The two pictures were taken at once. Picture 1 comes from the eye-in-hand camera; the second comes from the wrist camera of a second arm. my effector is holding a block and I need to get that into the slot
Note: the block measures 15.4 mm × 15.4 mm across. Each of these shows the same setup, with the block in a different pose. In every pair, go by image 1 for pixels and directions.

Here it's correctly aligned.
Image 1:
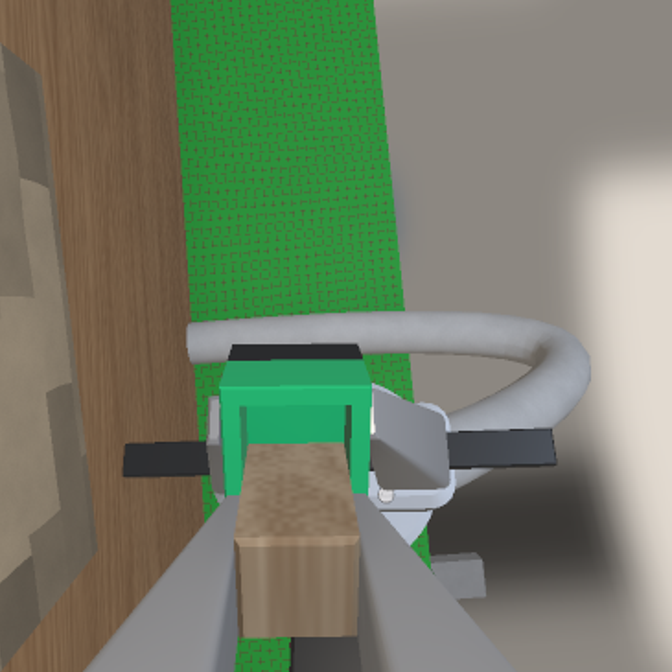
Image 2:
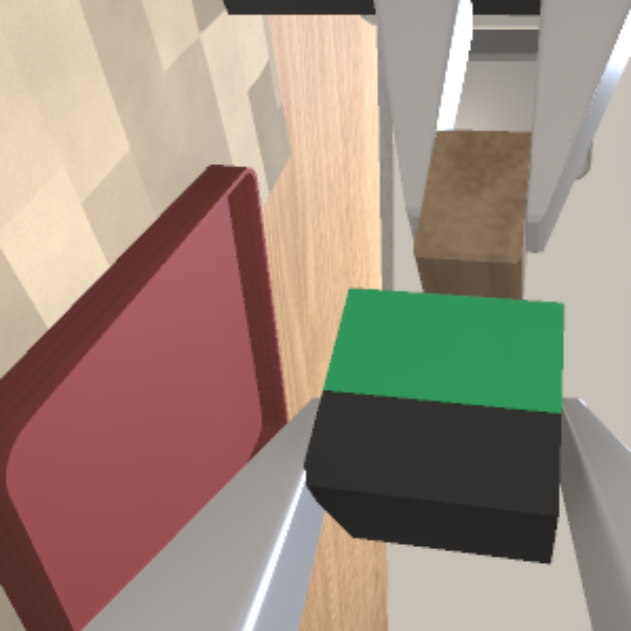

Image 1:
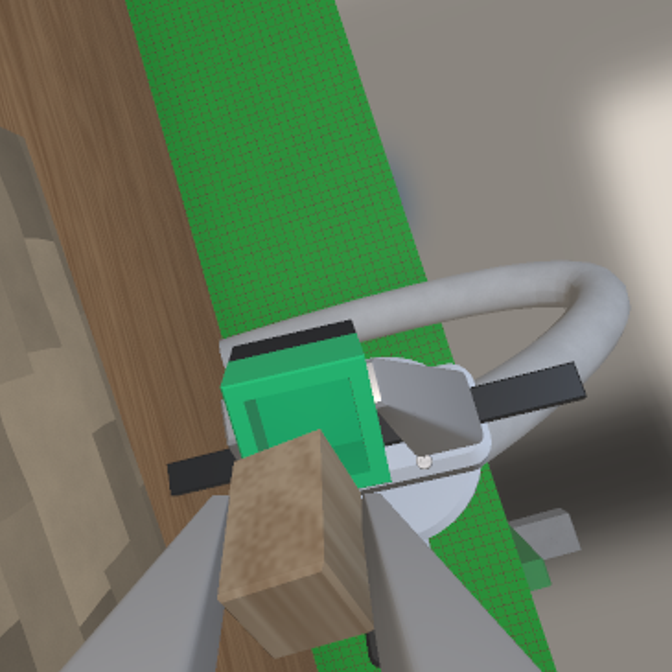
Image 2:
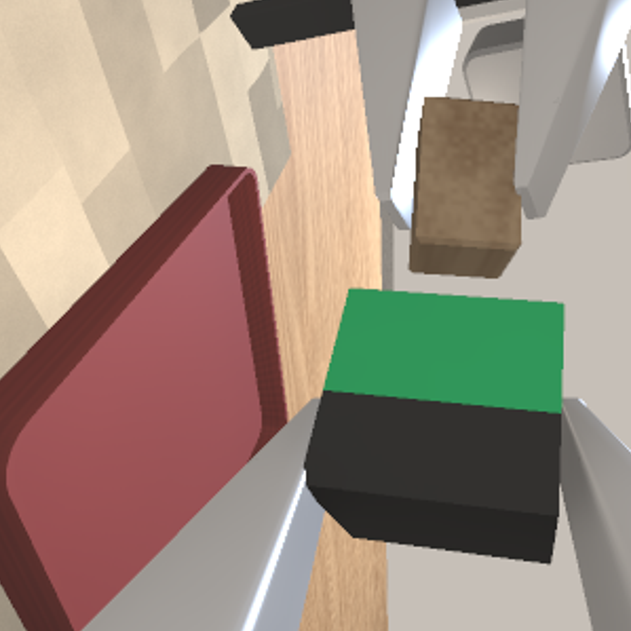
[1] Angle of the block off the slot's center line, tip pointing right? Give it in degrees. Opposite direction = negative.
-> +2
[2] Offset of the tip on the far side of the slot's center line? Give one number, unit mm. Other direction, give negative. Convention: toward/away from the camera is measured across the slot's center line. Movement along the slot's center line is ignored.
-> -0.4
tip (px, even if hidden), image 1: x=298, y=474
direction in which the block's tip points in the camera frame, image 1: [0.01, -0.52, 0.85]
